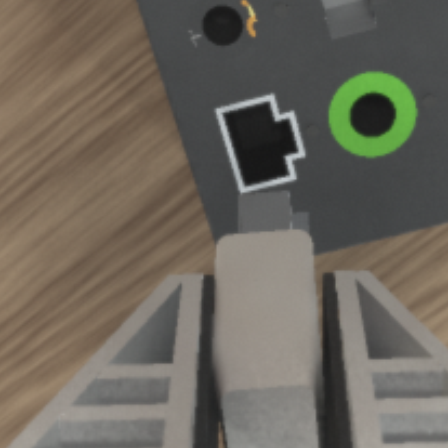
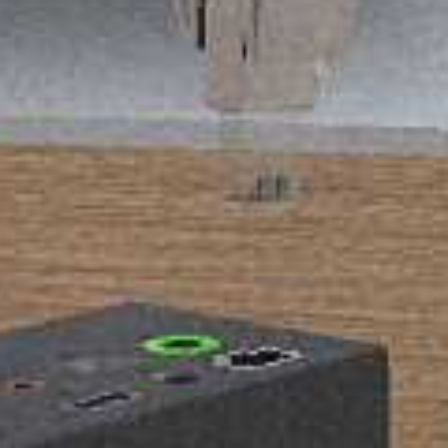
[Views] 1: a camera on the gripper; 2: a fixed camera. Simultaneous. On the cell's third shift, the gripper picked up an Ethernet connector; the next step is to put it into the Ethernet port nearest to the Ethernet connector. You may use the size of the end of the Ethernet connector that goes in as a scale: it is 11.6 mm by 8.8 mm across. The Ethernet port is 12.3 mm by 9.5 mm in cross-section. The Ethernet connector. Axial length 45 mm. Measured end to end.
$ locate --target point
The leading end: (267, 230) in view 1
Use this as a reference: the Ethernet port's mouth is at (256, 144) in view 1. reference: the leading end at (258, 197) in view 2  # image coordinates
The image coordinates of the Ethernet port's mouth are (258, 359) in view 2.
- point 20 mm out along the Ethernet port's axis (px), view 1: (259, 200)
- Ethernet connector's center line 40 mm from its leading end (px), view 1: (272, 414)
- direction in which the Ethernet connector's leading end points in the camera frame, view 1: [-0.04, -0.60, 0.80]
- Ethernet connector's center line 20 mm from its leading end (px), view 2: (262, 77)
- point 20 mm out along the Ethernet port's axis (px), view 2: (256, 241)
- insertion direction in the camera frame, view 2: [0.02, 0.97, 0.26]
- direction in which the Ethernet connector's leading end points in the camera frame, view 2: [-0.03, 0.97, 0.24]
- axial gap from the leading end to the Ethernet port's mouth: 27 mm
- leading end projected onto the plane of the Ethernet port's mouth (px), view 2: (261, 357)
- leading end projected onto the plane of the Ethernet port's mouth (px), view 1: (263, 151)
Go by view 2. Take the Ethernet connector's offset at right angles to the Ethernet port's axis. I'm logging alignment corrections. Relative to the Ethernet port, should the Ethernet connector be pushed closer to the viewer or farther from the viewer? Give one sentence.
It should be pushed closer to the viewer.
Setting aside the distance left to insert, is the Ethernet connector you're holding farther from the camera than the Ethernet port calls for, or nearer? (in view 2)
Farther
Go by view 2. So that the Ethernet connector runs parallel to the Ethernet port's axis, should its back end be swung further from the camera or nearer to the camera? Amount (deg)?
nearer, 1°
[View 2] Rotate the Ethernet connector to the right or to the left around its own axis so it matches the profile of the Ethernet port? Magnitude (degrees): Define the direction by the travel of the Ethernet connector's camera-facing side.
right, 10°
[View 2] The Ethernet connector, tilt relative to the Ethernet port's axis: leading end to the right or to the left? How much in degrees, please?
left, 3°
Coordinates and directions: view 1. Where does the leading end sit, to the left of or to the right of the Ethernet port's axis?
right
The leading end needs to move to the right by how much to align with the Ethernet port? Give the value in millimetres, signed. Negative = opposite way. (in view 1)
-1
